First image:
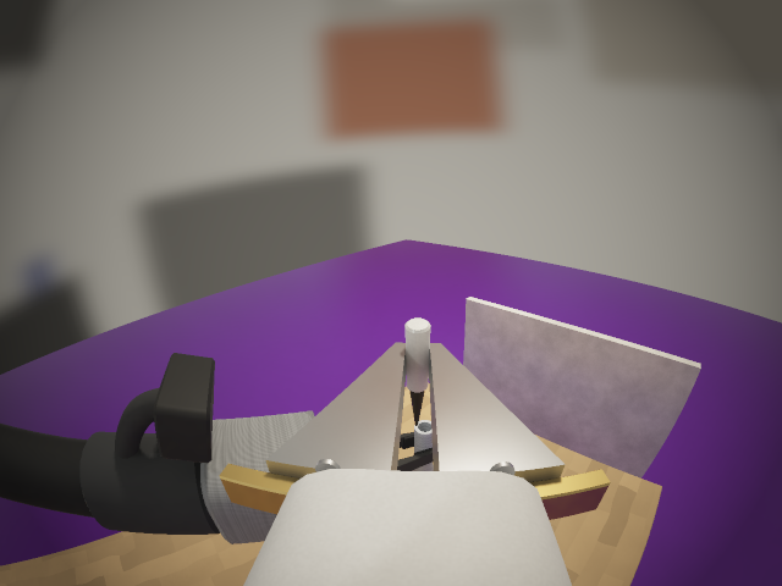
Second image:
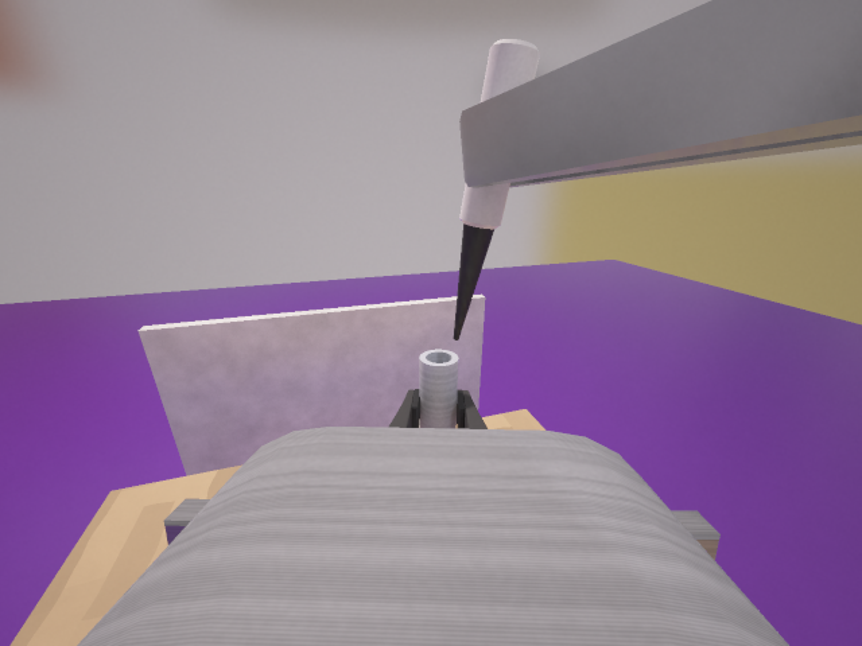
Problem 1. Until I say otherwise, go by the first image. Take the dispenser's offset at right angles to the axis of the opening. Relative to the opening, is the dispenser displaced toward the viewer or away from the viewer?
Toward the viewer
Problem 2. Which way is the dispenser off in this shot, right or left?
It's off to the left.
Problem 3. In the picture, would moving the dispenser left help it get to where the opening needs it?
No
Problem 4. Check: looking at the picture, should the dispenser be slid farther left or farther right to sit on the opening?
Farther right
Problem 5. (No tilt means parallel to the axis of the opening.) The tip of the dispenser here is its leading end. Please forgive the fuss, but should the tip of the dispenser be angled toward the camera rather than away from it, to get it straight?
Yes
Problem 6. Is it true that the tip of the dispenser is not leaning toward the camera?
Yes
